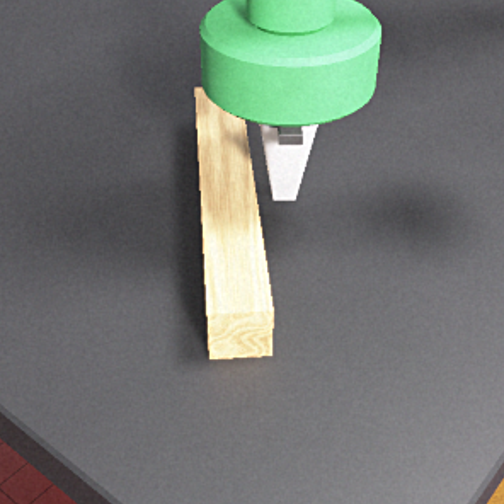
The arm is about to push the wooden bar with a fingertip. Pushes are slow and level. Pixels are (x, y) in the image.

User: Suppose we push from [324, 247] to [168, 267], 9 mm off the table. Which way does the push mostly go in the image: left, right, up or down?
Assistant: left

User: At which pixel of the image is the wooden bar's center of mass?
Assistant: [227, 200]

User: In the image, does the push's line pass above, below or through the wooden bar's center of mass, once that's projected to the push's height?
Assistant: Below it

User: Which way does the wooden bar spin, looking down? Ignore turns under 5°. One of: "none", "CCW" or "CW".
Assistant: CW
